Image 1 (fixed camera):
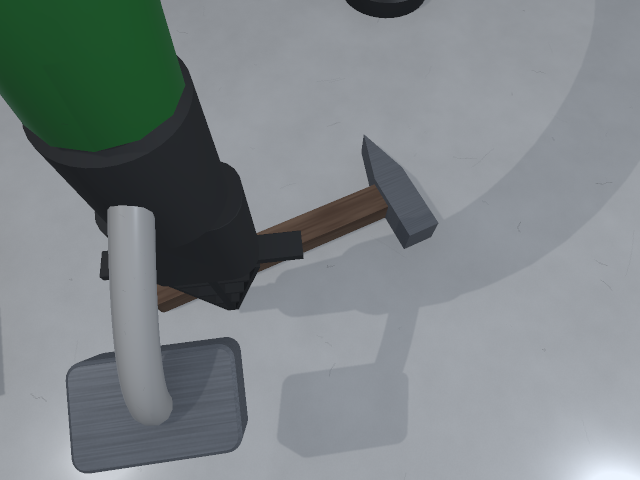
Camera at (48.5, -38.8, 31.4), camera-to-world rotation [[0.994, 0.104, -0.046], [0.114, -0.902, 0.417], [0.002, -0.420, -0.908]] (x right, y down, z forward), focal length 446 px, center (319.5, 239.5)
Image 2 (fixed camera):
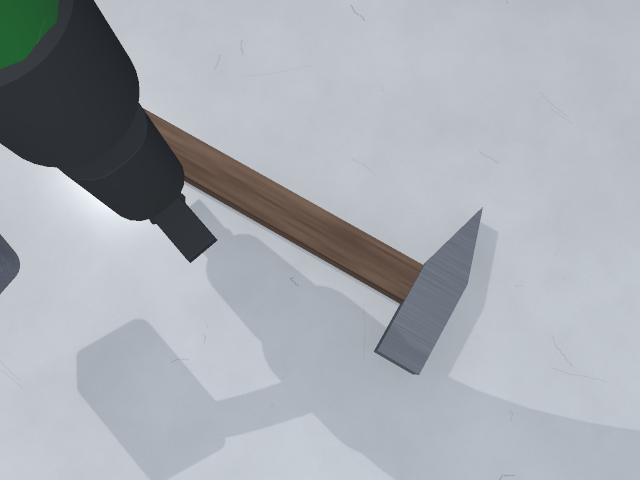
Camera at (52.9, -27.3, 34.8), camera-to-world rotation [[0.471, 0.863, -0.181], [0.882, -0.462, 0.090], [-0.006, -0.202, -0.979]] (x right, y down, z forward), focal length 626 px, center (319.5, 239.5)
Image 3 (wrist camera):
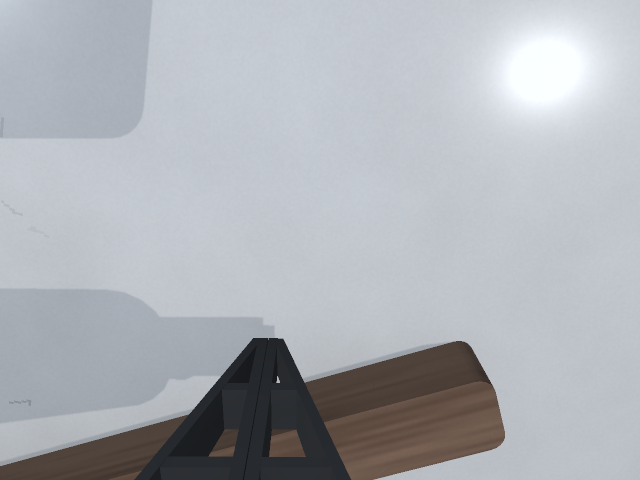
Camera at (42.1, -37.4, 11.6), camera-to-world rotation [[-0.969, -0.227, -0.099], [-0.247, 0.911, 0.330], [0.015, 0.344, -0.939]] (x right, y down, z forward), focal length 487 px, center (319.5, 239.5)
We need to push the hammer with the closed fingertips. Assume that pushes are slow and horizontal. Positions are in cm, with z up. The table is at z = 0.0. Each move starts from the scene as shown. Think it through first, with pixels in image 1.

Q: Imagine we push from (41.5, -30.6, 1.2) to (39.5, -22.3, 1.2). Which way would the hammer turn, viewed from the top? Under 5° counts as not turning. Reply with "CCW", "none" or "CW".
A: Center of mass: (382, 202)
Path: (233, 304) to (229, 199)
Looking along the push, its line passes 11.8 cm left of the center of mass.
Pushing on the left turns it clockwise.
Answer: CW

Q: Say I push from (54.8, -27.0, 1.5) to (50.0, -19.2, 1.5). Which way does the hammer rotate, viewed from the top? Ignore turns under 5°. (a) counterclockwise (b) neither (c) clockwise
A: Center of mass: (382, 202)
Path: (426, 275) to (365, 176)
Looking along the push, its line passes 0.2 cm left of the center of mass.
That leaves almost no lever to turn it.
Answer: b

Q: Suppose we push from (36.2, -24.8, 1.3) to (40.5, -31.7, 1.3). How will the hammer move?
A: Center of mass: (382, 202)
Path: (179, 222) to (216, 318)
Looking along the push, its line passes 14.8 cm right of the center of mass.
Pushing on the right turns it counterclockwise.
Answer: It slides, and turns counterclockwise by about 20° (seen from above).
